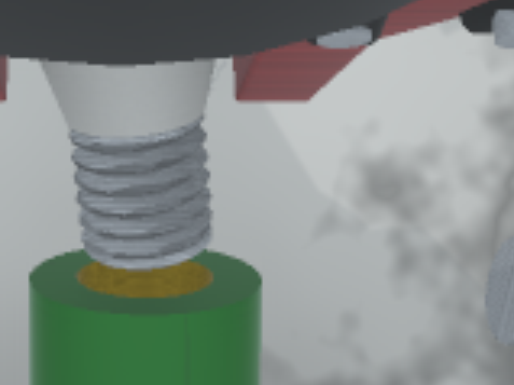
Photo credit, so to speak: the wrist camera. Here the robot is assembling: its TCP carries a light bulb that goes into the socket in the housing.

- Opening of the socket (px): (145, 275)
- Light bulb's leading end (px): (148, 240)
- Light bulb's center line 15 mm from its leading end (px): (136, 128)
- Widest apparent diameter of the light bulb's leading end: 122 px
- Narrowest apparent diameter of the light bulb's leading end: 54 px
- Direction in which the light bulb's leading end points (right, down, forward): [0.10, 0.96, 0.25]
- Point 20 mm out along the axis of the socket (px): (145, 123)
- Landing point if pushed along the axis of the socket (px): (148, 284)
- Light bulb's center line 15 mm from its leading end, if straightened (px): (148, 122)
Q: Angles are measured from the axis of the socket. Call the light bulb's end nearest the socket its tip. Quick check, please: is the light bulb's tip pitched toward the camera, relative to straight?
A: No
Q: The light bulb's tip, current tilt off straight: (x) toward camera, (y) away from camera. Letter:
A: y
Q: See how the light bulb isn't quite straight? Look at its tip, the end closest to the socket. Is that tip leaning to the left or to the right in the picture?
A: Right
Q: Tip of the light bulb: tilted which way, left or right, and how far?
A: 5° to the right
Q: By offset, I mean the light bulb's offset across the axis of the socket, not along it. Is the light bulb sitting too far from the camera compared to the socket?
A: No
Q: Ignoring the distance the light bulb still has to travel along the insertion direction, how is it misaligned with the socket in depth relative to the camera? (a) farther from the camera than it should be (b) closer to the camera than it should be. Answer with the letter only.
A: b
